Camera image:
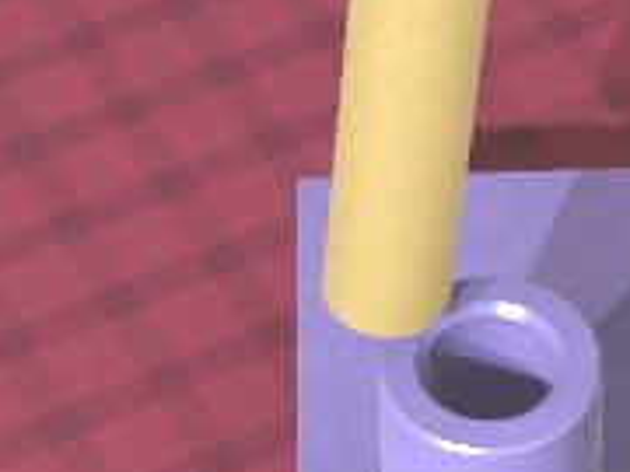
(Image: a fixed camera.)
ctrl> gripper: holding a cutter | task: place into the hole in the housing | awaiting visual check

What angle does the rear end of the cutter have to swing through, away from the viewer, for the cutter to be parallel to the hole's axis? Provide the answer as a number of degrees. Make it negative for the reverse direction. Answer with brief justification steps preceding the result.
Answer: Lower end at (385, 296)
30 mm back along its center line: (411, 70)
If it were straight, that would be at (378, 73)
The difference has a component of 2.9 px away from the viewer
At about 8.59 px/mm, that's 2.9 / 8.59 = 0.3 mm
Its rear end leans asin(0.3 / 30) = 1° that way, so its lower end points toward the viewer
Answer: -1
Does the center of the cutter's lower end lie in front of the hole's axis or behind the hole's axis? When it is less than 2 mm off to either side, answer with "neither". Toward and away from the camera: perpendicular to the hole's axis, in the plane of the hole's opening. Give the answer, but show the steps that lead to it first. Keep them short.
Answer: Lower end at (385, 296), hole at (490, 361)
Gap along the axis ≈ 1.6 mm
Pushed straight in, it lands at (386, 307)
Its miss has a component of 56.5 px away from the viewer
Scale that way ≈ 8.65 px/mm
Offset = 56.5 / 8.65 = 6.5 mm
Answer: Behind
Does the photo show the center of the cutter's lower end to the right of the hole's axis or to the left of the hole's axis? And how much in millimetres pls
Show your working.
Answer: Lower end at (385, 296), hole at (490, 361)
Gap along the axis ≈ 1.6 mm
Pushed straight in, it lands at (386, 307)
Its miss has a component of 103.4 px to the left
Scale that way ≈ 11.02 px/mm
Offset = 103.4 / 11.02 = 9.4 mm
Answer: Left, 9.4 mm
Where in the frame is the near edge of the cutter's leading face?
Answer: (386, 335)
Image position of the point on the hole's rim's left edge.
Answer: (424, 362)
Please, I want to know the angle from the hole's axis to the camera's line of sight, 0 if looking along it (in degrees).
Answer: 38°
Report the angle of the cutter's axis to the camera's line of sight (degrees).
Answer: 40°
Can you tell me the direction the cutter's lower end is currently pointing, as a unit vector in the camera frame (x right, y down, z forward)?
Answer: [-0.11, 0.73, 0.68]
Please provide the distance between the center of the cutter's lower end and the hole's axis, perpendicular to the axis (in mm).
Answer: 11.4 mm
